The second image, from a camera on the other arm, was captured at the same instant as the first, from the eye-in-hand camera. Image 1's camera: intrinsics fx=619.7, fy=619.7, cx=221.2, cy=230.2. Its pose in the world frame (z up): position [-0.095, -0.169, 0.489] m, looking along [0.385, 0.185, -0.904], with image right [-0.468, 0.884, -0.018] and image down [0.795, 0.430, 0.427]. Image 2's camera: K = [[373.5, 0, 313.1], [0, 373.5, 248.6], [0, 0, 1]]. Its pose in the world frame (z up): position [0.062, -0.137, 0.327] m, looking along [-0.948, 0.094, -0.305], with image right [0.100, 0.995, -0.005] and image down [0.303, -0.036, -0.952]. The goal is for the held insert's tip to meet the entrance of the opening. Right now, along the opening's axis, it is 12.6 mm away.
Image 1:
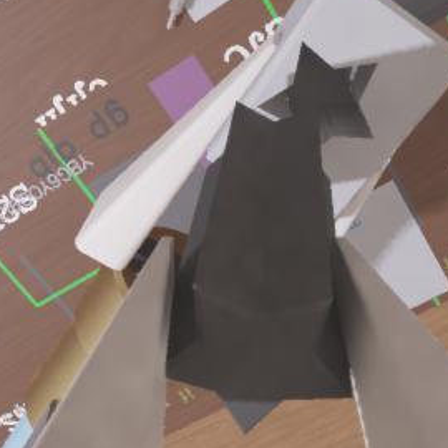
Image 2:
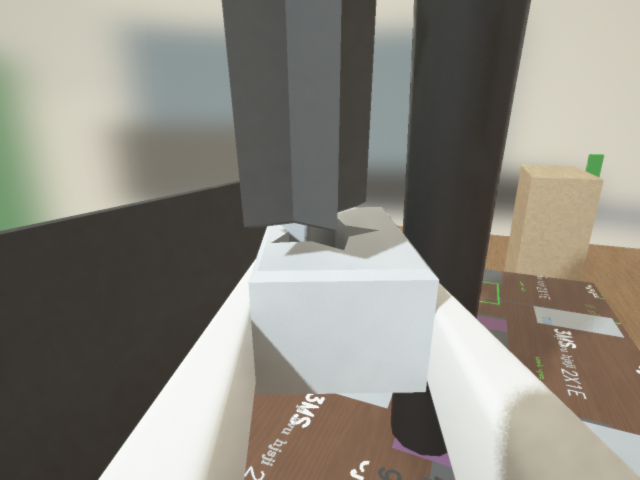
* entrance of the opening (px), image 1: (322, 103)
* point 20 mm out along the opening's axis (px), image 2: (320, 174)
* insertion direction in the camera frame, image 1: [0.05, -0.46, 0.89]
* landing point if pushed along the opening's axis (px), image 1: (269, 140)

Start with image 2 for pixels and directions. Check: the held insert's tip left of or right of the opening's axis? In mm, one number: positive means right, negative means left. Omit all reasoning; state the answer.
-7

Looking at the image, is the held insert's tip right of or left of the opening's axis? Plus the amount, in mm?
left, 7 mm
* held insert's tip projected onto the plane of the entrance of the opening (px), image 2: (300, 250)

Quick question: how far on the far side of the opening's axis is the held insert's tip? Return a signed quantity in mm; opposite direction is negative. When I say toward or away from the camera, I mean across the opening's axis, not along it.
-19

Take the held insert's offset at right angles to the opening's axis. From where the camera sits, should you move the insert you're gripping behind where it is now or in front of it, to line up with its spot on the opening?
Behind

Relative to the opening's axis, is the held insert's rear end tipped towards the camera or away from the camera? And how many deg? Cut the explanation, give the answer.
towards, 5.4°

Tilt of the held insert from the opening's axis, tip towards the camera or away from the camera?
away

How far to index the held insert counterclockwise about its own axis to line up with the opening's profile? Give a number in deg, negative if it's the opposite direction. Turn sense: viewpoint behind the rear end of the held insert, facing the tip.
-10.6

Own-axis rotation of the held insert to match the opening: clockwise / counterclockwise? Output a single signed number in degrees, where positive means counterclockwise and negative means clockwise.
-10.6
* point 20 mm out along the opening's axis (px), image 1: (329, 123)
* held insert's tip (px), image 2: (299, 210)
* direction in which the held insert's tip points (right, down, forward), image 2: [0.01, 0.90, 0.44]
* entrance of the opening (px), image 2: (321, 231)
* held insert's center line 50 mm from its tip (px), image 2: (293, 12)
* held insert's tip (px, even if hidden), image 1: (270, 153)
